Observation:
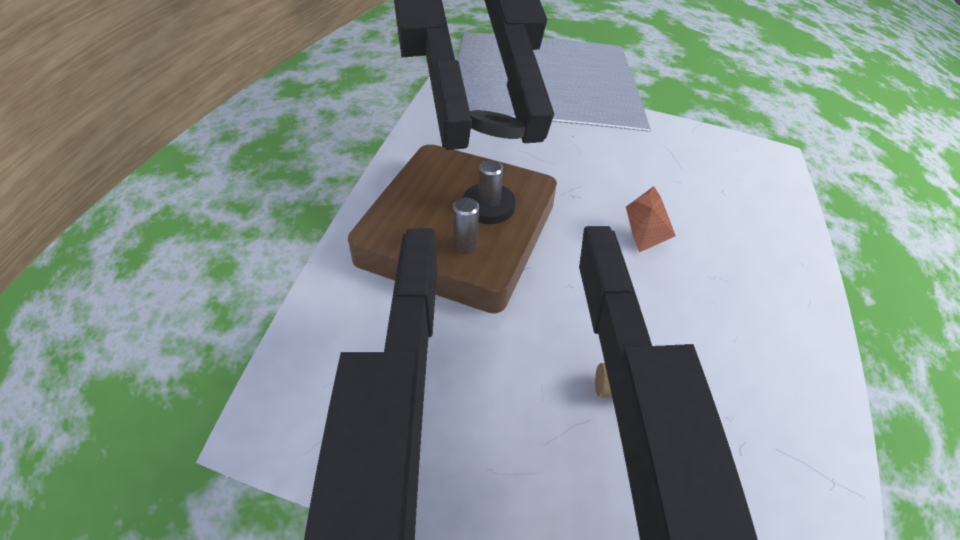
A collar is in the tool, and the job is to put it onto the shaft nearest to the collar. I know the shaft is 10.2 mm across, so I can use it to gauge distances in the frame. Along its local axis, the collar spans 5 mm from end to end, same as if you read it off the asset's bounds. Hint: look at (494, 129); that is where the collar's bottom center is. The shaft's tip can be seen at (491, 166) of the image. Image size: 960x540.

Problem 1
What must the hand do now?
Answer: Tilt the collar's rear end 9 deg left and 20 deg to the near side, pivoting on its bottom. Move the collar 0.6 mm left and 0.5 mm to the near side. Then slide it straight on.
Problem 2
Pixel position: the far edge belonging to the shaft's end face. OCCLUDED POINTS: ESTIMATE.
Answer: (491, 160)
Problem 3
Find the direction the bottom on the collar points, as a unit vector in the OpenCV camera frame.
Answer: [-0.21, 0.86, 0.47]
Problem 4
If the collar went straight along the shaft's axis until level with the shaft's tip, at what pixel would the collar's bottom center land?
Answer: (492, 165)
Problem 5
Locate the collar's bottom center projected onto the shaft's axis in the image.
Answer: (493, 130)
